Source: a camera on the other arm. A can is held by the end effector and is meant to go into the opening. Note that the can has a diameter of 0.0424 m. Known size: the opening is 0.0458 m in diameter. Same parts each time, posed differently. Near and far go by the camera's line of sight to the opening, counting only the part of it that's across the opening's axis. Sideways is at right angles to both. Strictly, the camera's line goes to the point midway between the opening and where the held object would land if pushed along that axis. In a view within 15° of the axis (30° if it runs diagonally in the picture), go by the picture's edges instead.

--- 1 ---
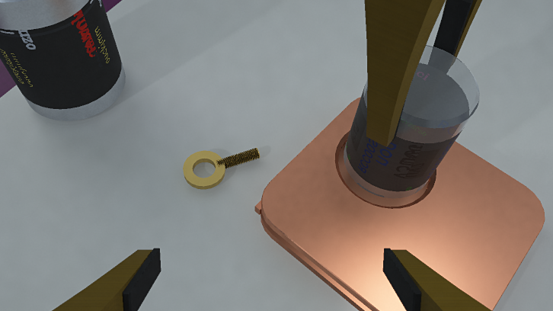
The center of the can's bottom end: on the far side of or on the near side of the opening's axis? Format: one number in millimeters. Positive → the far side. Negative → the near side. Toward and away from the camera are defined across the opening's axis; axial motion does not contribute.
0
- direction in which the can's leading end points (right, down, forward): [-0.05, 0.52, 0.85]
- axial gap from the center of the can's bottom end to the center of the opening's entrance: 1 mm

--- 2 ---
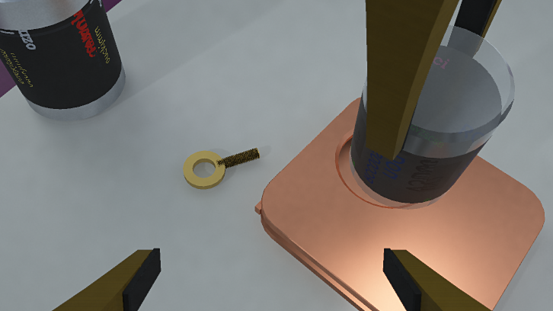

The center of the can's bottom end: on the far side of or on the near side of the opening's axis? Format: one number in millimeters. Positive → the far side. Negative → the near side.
-20
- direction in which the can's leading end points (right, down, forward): [0.05, 0.41, 0.91]
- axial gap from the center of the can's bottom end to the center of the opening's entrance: 33 mm

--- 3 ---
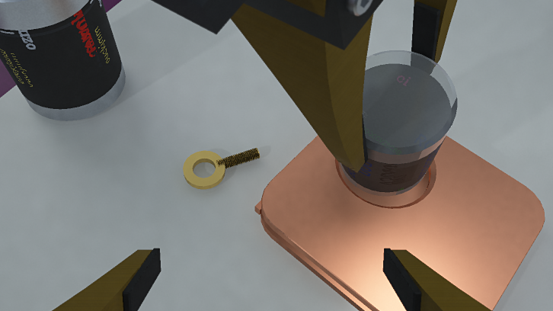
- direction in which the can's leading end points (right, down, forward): [0.14, 0.32, 0.94]
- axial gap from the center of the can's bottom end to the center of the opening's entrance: 6 mm

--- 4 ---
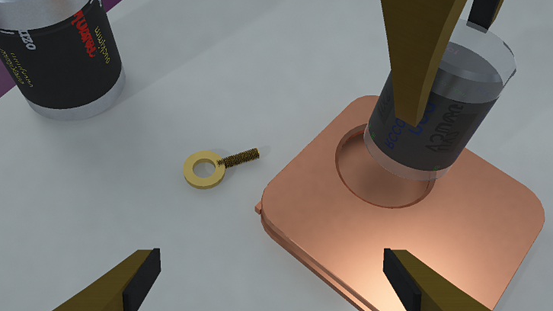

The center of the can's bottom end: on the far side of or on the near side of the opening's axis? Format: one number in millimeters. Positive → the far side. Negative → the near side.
4
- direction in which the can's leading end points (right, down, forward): [-0.17, 0.66, 0.73]
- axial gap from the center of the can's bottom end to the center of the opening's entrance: 11 mm

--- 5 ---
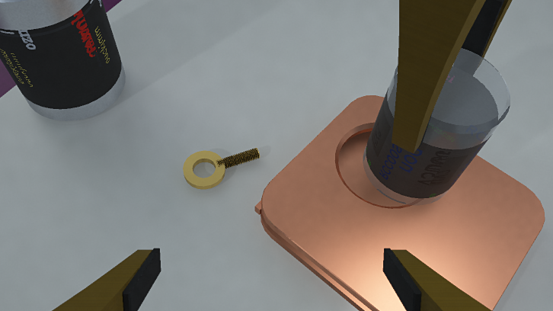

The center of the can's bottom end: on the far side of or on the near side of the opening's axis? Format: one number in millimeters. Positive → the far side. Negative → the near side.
-2
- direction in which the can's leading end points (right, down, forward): [-0.04, 0.52, 0.86]
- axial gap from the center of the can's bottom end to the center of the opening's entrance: 7 mm

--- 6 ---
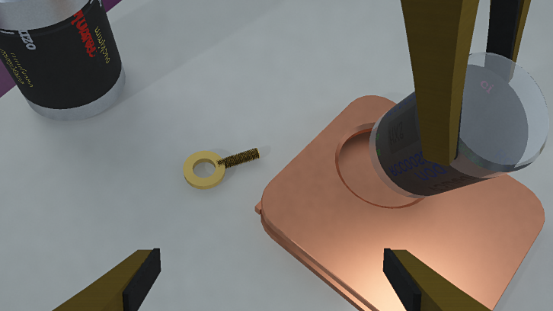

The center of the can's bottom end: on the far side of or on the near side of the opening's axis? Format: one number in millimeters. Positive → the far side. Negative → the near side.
-1
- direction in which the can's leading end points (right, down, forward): [-0.22, 0.21, 0.95]
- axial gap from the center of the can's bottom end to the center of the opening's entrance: 17 mm

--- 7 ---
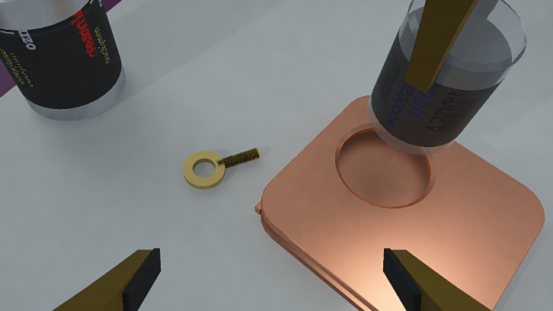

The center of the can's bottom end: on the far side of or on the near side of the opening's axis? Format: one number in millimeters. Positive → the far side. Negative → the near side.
13
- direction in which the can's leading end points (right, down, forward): [-0.08, 0.47, 0.88]
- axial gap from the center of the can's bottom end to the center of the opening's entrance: 23 mm

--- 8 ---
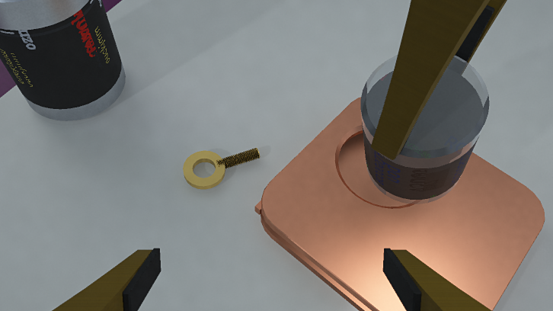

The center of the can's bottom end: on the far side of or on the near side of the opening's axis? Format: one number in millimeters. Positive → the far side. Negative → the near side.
-2
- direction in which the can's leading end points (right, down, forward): [0.22, 0.34, 0.91]
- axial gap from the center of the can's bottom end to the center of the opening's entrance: 14 mm
